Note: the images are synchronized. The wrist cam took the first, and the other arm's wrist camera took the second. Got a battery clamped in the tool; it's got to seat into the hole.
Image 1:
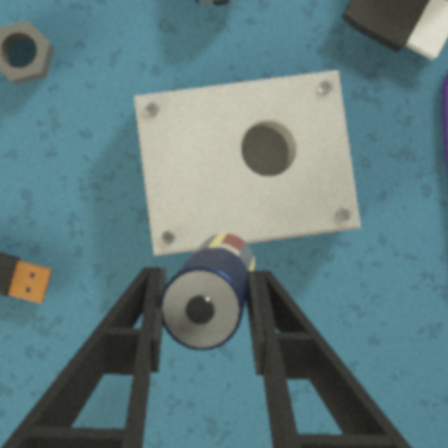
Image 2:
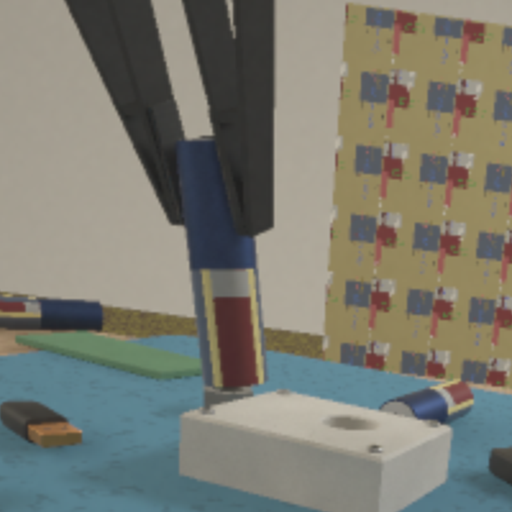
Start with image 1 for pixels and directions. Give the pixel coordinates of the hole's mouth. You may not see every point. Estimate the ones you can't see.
(269, 148)
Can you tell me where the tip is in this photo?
(225, 262)
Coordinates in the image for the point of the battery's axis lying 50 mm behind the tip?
(207, 295)
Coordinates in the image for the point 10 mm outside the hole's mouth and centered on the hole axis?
(272, 146)
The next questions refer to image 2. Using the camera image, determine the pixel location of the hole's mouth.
(350, 422)
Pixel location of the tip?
(236, 383)
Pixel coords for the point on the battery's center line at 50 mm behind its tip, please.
(217, 201)
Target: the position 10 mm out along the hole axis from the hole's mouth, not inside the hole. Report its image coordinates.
(352, 392)
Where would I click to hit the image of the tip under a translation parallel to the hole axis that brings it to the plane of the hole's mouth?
(234, 428)
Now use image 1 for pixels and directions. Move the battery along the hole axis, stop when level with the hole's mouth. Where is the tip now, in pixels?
(223, 257)
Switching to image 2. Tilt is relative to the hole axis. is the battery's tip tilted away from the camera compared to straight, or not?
no
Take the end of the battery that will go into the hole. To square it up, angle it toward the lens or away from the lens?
Away from the lens
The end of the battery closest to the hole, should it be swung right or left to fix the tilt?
It should be swung left.
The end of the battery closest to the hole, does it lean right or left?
It leans right.
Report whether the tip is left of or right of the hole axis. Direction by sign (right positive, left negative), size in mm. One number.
-35
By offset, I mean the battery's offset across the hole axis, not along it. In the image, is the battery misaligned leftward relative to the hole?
Yes
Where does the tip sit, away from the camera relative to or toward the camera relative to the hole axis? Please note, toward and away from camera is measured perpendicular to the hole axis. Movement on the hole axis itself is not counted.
toward
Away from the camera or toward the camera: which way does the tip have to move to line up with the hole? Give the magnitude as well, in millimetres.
away, 19 mm
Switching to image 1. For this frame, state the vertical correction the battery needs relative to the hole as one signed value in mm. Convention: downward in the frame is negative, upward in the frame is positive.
+36 mm
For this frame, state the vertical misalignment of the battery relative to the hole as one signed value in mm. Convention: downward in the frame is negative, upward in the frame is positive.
-36 mm
